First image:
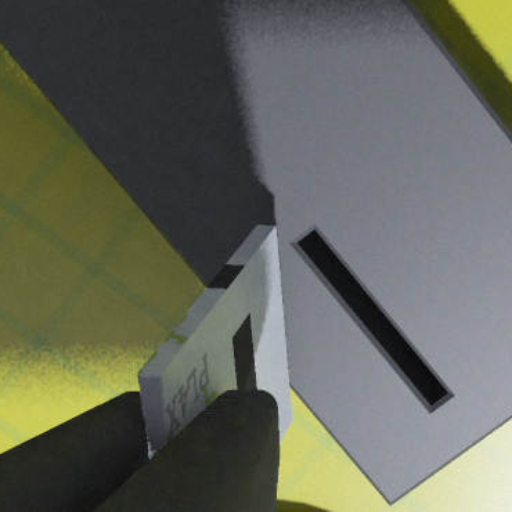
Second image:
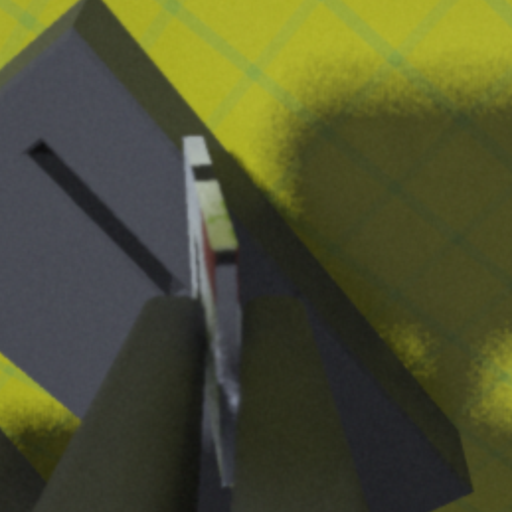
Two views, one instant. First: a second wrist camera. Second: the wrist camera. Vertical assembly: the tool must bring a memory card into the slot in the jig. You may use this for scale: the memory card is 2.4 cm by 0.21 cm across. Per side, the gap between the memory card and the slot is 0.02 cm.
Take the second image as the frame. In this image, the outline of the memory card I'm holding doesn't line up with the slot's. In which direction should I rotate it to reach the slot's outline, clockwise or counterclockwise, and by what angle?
Counterclockwise, 36.8°.

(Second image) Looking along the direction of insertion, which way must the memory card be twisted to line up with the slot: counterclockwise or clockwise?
counterclockwise

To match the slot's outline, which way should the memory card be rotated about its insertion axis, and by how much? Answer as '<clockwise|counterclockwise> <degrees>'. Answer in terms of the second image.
counterclockwise 36.8

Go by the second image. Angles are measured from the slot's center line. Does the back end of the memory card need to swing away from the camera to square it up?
Yes

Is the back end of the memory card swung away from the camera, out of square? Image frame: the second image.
No

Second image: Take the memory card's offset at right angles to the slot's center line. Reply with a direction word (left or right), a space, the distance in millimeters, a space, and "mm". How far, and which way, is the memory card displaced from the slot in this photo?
right 10.4 mm

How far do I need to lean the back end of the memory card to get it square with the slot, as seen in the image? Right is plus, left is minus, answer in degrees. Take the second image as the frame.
-6.4°

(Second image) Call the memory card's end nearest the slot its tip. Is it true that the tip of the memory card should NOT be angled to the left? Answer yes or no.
yes
